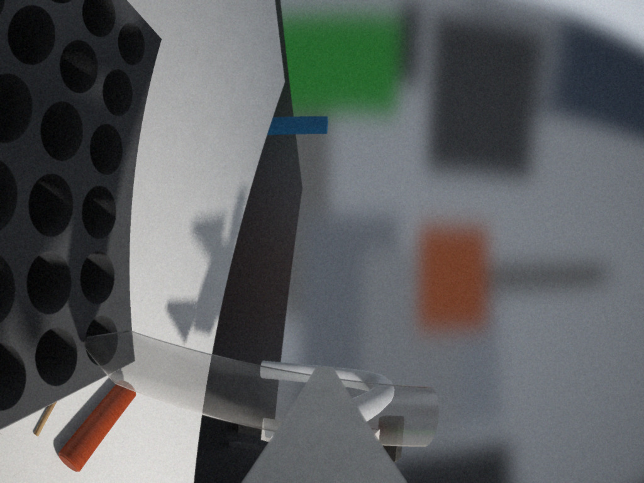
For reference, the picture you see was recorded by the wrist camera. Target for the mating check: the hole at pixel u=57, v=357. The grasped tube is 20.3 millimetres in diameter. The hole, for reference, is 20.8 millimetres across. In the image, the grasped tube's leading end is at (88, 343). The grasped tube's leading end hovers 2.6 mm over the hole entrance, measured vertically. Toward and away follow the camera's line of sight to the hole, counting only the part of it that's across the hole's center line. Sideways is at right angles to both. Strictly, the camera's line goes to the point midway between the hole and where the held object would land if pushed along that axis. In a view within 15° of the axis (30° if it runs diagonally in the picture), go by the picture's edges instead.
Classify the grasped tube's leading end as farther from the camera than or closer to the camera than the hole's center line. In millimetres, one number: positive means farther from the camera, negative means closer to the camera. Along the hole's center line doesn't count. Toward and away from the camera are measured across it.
12
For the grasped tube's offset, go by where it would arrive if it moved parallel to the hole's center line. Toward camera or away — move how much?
12 mm toward the camera.
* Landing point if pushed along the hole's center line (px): (83, 341)
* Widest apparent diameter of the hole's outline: 59 px
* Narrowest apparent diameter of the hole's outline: 42 px
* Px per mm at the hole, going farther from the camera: 2.1
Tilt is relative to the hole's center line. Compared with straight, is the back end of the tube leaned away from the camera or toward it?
Away from the camera
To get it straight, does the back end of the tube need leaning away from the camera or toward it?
Toward the camera
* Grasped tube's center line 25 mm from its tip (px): (140, 363)
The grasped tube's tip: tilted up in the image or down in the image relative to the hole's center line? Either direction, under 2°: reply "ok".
Up
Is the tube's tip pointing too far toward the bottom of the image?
No
